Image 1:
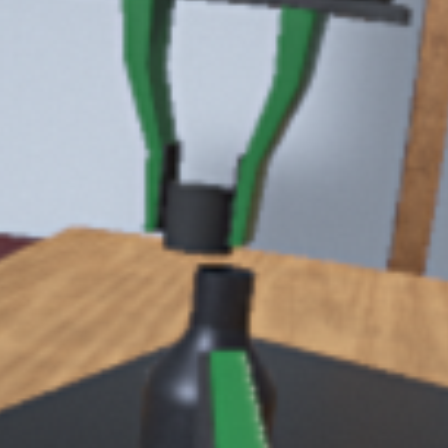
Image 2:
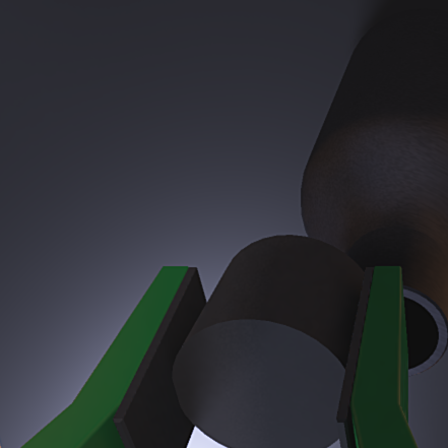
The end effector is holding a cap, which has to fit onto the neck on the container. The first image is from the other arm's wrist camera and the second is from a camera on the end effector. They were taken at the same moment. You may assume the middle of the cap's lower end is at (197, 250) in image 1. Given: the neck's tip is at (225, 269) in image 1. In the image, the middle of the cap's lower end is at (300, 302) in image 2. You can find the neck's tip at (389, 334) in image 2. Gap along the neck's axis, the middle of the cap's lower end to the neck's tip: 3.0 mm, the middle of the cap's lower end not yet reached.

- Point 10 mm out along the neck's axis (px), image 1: (229, 240)
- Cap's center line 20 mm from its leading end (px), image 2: (269, 380)
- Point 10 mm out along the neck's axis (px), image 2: (383, 372)
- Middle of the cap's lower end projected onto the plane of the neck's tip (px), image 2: (303, 291)
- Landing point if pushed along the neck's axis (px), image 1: (196, 258)
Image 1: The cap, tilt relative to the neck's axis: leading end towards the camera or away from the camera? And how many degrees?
Towards, 3 degrees
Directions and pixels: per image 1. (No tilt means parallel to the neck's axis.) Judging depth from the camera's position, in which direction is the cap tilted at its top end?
Away from the camera's position
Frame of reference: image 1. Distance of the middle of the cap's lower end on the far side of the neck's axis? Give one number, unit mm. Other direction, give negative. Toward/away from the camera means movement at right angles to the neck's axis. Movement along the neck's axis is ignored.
12.2
